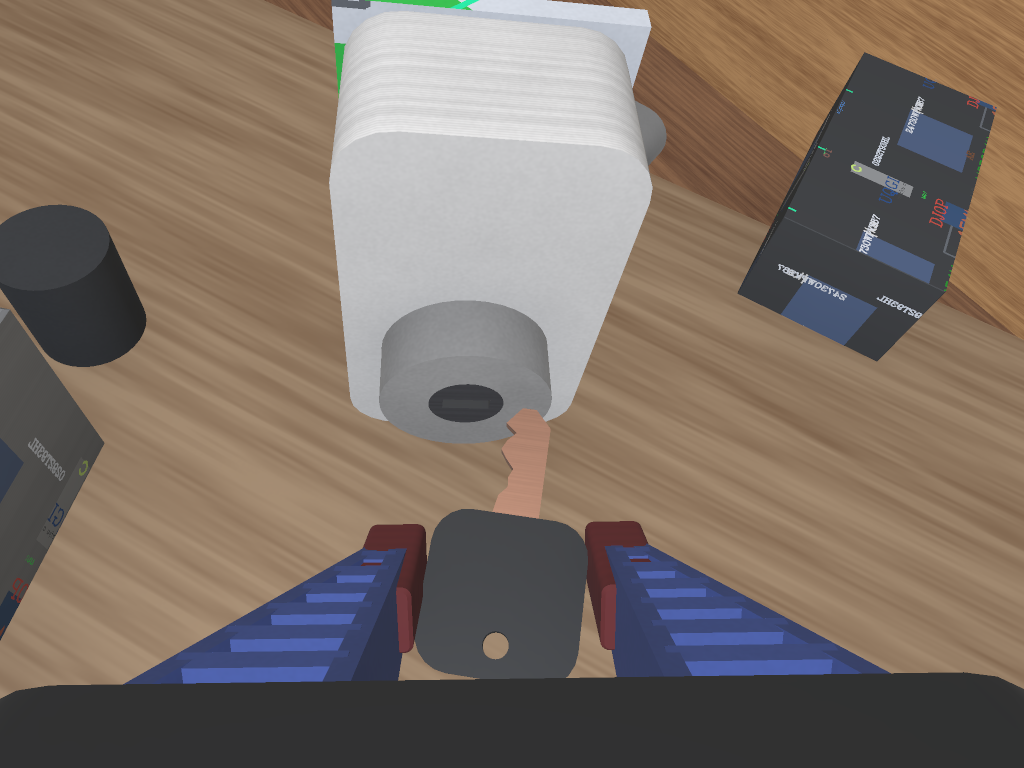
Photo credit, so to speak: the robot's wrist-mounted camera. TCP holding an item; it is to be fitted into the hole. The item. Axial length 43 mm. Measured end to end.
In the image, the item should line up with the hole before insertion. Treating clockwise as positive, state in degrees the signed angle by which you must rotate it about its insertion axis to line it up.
+6.9°
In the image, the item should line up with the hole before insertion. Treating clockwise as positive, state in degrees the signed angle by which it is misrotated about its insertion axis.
-6.9°
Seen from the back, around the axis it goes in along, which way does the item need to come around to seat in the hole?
Clockwise
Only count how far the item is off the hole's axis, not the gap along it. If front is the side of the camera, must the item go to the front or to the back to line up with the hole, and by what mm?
To the back, 8.1 mm.
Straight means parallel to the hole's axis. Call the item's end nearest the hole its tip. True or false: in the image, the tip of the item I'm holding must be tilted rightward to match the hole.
False
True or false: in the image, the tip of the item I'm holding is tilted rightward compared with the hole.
True
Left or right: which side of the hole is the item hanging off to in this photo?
right
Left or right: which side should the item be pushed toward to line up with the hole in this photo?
left
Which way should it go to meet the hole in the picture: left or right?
Left
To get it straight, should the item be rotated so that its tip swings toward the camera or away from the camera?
Away from the camera
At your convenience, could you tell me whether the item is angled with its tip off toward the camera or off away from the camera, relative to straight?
Toward
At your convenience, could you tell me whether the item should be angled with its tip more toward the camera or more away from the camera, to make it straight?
Away
